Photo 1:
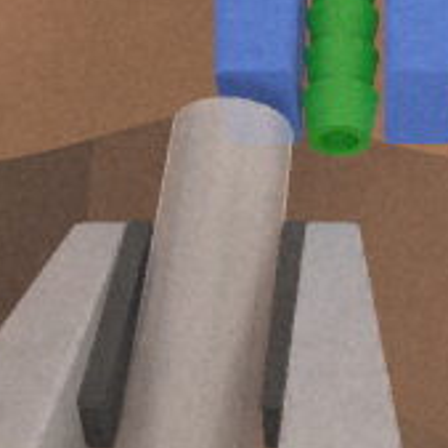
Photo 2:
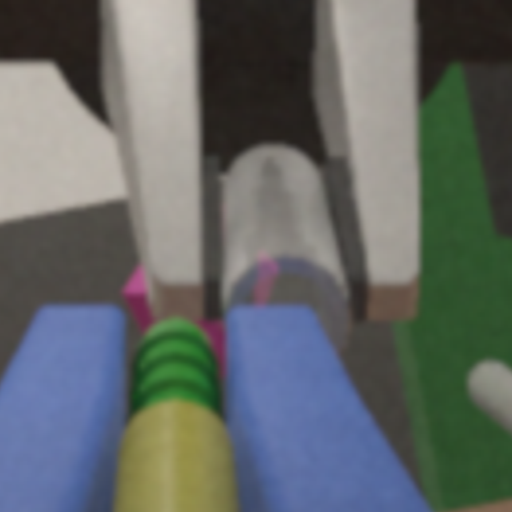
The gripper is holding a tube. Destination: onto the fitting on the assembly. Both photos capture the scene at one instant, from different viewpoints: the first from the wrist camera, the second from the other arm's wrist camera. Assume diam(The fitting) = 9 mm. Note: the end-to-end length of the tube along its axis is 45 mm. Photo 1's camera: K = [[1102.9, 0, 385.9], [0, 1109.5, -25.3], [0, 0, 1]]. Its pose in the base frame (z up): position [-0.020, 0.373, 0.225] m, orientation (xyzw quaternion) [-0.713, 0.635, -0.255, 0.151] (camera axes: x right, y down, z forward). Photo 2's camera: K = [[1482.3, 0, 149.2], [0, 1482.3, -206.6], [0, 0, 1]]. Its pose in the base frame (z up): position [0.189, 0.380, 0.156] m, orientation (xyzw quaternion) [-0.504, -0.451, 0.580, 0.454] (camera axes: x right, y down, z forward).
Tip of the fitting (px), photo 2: (175, 353)
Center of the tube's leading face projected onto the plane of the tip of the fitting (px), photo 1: (233, 124)
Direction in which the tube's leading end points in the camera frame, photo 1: [0.04, -0.78, 0.62]
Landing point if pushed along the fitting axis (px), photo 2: (287, 319)
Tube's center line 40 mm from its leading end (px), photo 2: (274, 205)
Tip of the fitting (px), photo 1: (339, 141)
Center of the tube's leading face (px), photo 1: (233, 127)
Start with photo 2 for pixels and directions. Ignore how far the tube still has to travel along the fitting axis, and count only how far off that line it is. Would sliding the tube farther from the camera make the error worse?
No
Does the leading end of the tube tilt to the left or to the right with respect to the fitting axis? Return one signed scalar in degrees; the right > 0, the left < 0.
-2.0
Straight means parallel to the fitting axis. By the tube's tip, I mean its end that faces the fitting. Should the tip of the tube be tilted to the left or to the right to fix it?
The tip should be tilted to the right.
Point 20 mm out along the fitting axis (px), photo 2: (175, 286)
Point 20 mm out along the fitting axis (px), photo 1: (333, 314)
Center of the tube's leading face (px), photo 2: (287, 317)
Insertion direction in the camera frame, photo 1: [0.00, -0.78, 0.62]
